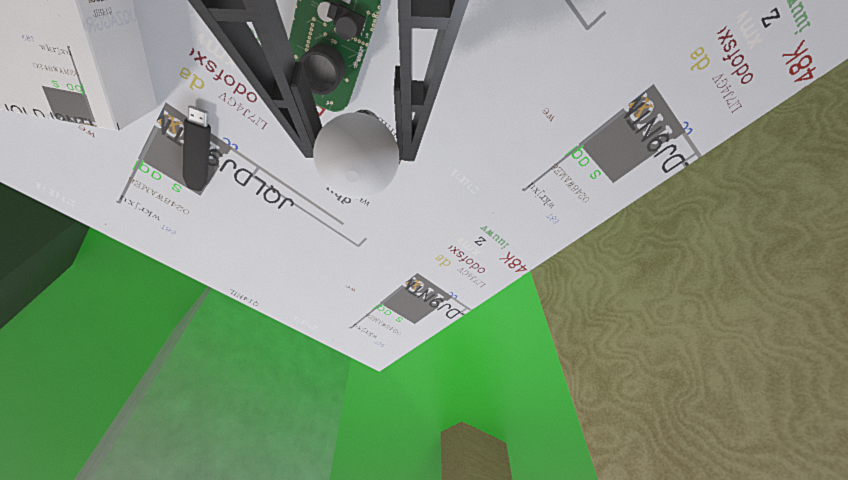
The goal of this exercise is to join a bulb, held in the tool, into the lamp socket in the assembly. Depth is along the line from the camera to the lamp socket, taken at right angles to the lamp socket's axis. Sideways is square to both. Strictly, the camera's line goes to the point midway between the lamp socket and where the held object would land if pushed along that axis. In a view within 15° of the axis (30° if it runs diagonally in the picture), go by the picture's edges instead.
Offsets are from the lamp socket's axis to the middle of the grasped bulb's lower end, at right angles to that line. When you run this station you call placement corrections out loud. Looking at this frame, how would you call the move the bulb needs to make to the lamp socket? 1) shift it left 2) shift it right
1

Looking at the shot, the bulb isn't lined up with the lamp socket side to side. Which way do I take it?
Left

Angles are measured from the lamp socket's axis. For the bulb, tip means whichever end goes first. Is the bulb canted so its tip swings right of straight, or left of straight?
Left

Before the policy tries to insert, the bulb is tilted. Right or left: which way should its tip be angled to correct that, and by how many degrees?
Right, 2 degrees
